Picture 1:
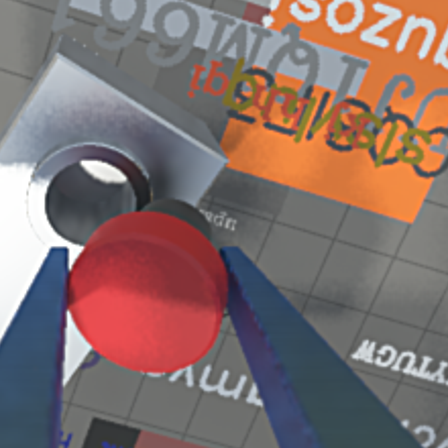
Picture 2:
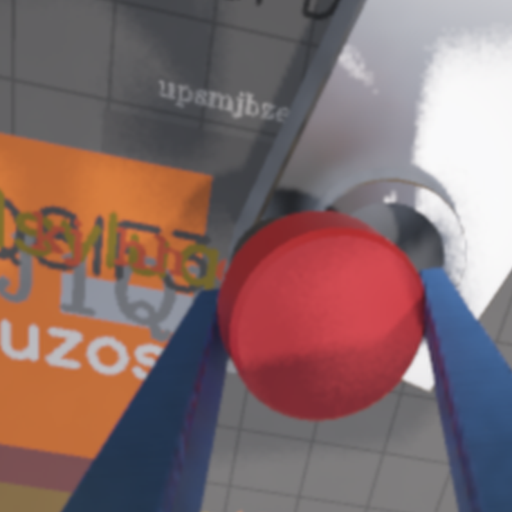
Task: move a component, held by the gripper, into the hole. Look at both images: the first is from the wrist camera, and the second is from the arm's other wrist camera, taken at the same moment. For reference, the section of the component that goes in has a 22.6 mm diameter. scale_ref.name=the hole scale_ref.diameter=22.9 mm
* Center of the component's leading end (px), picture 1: (172, 235)
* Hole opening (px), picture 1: (89, 204)
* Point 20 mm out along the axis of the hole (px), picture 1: (89, 237)
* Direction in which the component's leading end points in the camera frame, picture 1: [0.31, -0.32, 0.89]
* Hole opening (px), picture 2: (386, 258)
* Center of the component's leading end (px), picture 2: (280, 267)
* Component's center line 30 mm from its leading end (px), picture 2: (329, 326)
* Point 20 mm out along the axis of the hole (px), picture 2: (392, 305)
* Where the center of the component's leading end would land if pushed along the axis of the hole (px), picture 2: (282, 247)
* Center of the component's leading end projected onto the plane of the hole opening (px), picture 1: (168, 220)

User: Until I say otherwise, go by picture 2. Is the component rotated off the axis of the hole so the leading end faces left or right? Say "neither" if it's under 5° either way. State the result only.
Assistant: Left

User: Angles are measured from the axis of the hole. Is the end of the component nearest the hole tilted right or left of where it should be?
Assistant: left

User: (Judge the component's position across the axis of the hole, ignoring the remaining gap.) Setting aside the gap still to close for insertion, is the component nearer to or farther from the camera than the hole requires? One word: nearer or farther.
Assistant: nearer

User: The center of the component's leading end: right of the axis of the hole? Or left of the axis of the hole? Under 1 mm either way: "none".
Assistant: Left

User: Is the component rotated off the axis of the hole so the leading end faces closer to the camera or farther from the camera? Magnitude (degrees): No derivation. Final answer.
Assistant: Farther, 6°

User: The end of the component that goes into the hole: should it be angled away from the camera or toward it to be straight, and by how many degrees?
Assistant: Toward the camera, 6°

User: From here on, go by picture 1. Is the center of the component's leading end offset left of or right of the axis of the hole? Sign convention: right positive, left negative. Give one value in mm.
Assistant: 18.9

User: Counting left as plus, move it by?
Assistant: 18.9 mm
